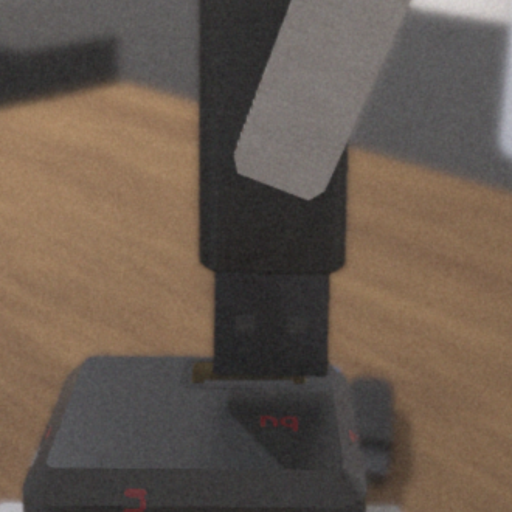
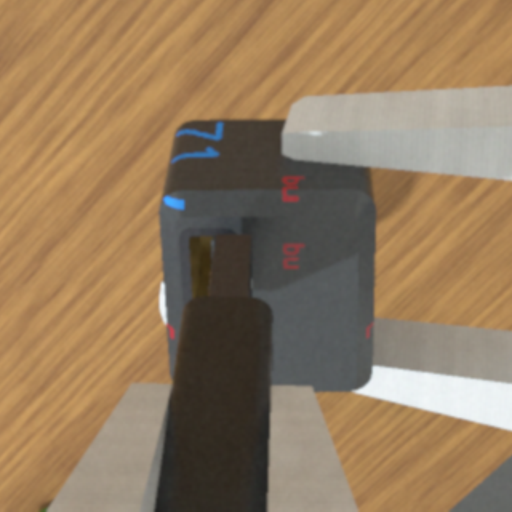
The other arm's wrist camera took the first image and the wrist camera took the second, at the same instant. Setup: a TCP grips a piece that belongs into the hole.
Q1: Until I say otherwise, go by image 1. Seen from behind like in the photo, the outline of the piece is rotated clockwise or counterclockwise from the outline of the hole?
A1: clockwise
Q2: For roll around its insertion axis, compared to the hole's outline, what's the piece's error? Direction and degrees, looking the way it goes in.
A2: Clockwise 2°
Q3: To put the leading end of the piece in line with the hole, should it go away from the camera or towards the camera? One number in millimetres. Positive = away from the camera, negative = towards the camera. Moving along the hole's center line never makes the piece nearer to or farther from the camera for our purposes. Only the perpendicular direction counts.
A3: +3.1
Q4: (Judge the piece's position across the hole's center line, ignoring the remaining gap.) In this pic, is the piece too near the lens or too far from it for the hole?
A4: Too near
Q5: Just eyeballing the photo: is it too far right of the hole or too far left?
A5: It's too far right.
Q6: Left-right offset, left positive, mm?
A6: -2.3 mm
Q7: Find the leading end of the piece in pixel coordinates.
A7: (270, 366)
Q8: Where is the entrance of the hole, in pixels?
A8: (248, 373)
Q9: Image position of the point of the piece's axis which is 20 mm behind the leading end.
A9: (273, 183)
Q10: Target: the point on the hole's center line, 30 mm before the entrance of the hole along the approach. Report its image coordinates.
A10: (251, 103)
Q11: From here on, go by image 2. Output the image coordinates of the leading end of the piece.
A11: (234, 274)
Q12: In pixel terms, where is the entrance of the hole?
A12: (210, 277)
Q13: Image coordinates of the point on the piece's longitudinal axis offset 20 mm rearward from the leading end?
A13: (223, 406)
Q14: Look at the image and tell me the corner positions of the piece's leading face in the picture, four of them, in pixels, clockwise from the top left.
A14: (214, 232), (253, 233), (252, 315), (215, 314)
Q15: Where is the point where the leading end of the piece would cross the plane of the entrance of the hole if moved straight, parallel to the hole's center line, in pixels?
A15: (235, 261)
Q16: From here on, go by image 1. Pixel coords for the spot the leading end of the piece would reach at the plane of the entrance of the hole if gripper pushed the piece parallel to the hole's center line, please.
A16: (270, 387)
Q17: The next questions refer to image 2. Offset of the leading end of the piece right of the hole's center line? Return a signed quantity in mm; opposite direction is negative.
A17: +2.8
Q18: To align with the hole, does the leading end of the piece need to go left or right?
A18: Left
